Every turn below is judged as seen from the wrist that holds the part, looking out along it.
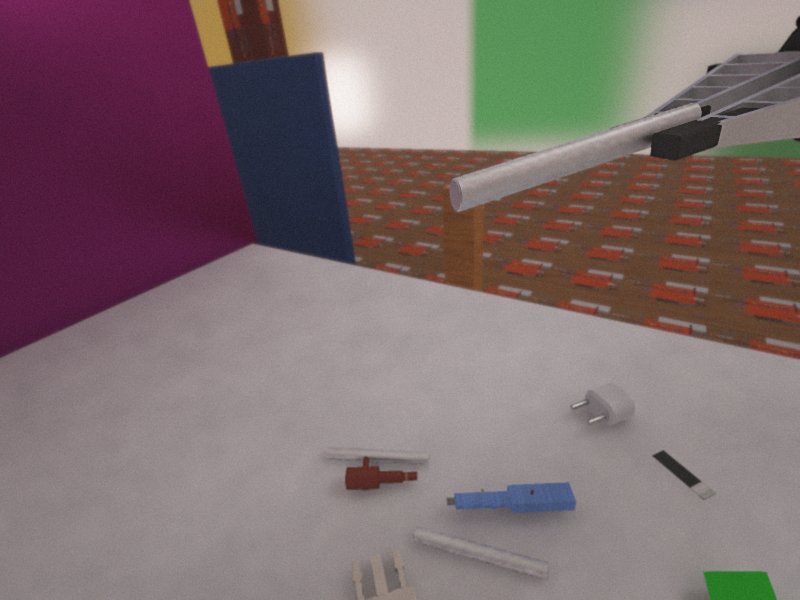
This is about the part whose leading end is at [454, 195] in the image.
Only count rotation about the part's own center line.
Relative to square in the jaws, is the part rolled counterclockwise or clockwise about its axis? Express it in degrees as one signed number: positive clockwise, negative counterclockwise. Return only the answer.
-18.0
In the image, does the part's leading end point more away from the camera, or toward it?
Toward
